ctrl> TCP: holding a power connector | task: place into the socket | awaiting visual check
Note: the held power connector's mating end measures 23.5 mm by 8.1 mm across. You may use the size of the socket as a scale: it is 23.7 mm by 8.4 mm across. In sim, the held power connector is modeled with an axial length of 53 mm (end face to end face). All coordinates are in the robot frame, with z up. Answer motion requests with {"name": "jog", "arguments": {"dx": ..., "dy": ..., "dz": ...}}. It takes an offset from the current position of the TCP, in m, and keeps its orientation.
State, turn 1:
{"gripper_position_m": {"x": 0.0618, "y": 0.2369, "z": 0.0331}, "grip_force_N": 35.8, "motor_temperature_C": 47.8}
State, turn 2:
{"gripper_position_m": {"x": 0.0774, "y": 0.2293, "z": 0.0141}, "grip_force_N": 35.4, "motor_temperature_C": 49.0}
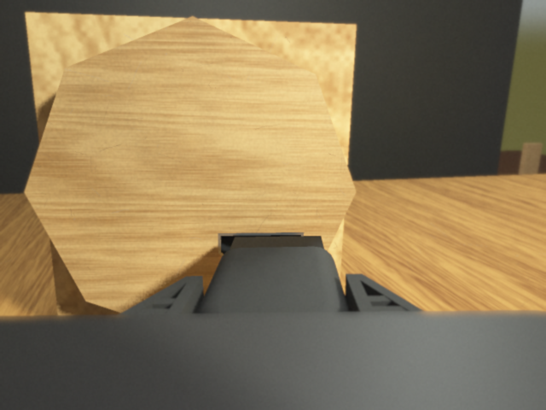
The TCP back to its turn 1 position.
{"name": "jog", "arguments": {"dx": -0.0156, "dy": 0.0076, "dz": 0.0190}}

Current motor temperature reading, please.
49.0 C
